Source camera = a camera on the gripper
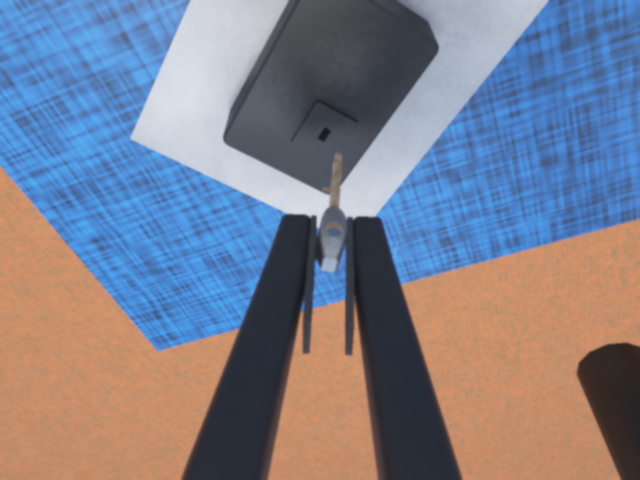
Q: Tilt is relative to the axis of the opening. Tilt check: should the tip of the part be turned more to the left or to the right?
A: left
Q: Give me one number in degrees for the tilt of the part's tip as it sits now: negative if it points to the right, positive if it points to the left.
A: -4°
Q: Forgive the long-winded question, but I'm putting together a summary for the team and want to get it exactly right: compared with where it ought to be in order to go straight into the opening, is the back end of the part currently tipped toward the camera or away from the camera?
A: Away
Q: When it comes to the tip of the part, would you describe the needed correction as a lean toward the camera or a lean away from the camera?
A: Away
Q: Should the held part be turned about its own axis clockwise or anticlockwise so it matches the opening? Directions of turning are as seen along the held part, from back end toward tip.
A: Clockwise
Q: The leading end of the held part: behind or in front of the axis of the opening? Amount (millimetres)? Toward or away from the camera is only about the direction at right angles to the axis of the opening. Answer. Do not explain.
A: 1 mm in front
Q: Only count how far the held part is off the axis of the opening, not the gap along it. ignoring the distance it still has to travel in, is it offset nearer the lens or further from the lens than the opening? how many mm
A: nearer the lens, 1 mm
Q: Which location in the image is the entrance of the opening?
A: [324, 134]
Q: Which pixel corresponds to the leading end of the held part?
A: [337, 158]
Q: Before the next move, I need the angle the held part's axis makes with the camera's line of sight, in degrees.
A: 36
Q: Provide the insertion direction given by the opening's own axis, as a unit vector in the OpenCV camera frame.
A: [-0.01, -0.63, 0.78]
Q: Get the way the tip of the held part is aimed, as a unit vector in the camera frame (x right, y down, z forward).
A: [0.06, -0.71, 0.71]
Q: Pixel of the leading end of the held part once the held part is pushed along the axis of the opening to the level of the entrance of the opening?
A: [336, 131]
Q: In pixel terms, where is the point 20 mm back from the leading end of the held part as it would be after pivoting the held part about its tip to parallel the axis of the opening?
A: [339, 195]
